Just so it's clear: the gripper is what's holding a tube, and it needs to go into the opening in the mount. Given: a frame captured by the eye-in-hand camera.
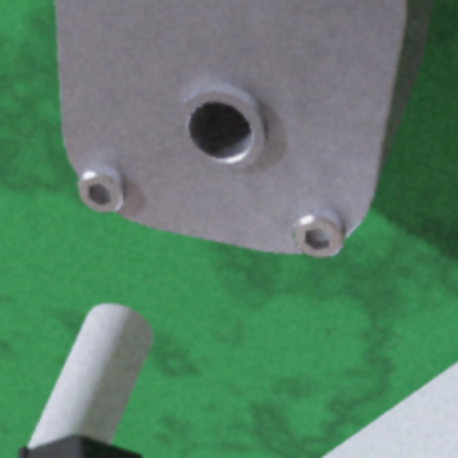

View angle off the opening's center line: 38°
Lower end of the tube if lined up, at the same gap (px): (125, 327)
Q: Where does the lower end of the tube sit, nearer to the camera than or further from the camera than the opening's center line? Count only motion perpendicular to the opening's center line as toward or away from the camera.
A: Further
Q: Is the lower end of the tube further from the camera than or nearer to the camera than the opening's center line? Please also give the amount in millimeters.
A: Further, 0.7 mm
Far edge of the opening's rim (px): (208, 156)
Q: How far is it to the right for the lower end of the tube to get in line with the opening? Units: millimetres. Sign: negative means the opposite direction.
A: 0.4
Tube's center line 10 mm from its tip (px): (88, 401)
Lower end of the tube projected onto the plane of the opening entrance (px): (213, 135)
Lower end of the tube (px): (119, 329)
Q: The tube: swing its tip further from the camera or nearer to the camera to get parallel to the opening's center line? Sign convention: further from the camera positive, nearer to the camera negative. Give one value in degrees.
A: 2
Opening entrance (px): (219, 132)
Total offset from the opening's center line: 0.8 mm
